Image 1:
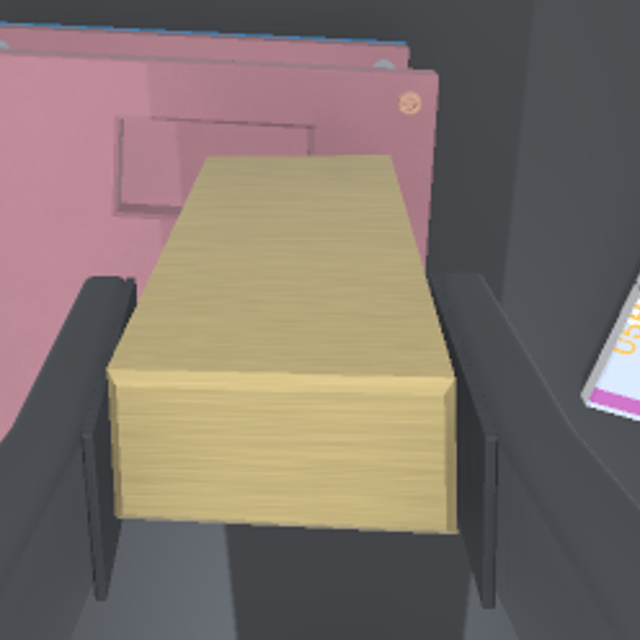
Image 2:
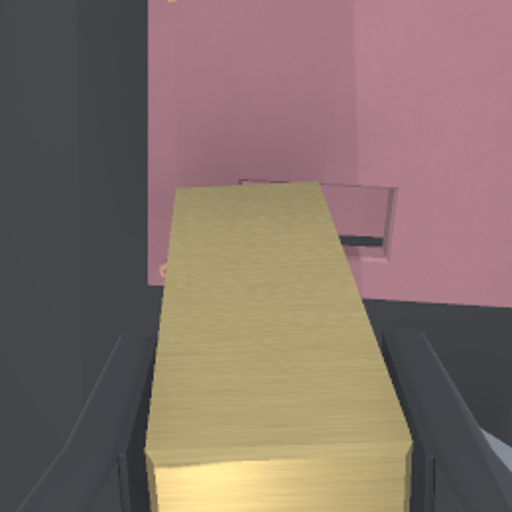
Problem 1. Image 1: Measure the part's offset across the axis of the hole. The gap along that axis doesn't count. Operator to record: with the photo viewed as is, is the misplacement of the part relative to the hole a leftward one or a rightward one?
Rightward
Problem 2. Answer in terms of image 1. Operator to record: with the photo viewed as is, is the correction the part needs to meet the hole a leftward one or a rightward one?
Leftward
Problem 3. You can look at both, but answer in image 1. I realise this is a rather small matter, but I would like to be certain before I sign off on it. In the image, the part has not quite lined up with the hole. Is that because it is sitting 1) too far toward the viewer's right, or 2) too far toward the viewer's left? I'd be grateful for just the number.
1
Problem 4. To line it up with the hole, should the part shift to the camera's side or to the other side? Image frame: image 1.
the camera's side
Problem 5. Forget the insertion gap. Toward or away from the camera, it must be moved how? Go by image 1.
Toward the camera
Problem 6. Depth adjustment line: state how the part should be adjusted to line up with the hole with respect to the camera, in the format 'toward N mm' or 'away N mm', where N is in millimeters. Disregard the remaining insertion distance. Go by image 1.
toward 3.4 mm
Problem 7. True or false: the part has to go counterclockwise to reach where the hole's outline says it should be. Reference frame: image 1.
False.
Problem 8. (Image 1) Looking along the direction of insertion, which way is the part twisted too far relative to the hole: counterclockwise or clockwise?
counterclockwise
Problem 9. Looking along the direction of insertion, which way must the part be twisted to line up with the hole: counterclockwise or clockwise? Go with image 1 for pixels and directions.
clockwise
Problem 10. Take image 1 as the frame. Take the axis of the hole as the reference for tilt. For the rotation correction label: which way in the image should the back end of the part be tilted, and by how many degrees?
Right, 4°
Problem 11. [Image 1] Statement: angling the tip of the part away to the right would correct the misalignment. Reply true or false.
false
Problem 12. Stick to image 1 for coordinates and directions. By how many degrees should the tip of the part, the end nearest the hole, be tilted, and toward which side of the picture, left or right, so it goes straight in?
4° to the left
